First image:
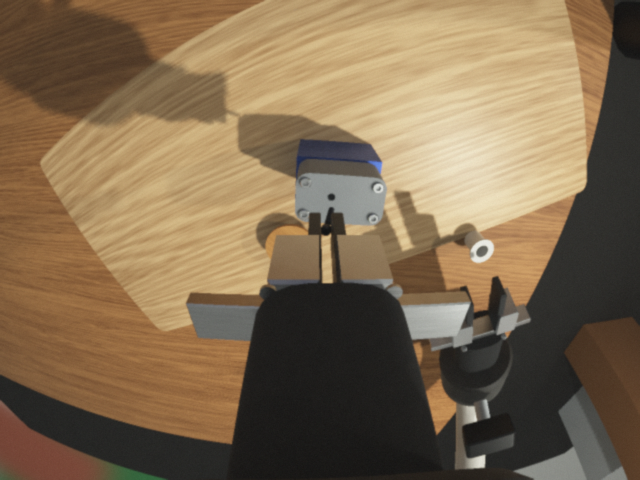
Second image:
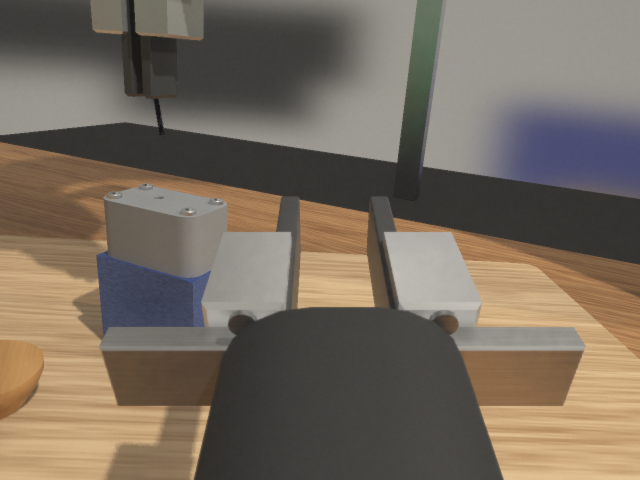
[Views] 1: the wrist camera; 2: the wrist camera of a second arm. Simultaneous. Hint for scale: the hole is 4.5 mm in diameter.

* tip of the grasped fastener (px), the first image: (331, 209)
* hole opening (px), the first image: (331, 197)
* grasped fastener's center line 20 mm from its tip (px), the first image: (325, 229)
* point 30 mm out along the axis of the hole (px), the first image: (333, 222)
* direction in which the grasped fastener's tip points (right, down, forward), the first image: [0.16, -0.52, 0.84]
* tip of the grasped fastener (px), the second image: (162, 135)
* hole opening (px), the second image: (158, 197)
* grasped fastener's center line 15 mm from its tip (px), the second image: (156, 101)
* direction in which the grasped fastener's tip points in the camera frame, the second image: [0.08, 0.95, 0.29]
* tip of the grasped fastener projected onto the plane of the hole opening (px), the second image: (164, 194)
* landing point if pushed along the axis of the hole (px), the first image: (329, 188)

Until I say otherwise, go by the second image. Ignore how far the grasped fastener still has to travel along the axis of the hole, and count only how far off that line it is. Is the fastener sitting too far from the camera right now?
Yes

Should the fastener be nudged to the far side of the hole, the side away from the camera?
No

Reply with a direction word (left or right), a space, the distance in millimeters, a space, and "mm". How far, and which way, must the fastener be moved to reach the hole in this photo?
left 2.6 mm

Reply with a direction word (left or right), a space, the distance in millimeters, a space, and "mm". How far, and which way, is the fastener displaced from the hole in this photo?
right 2.6 mm

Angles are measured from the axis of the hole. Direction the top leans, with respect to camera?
Away from the camera.
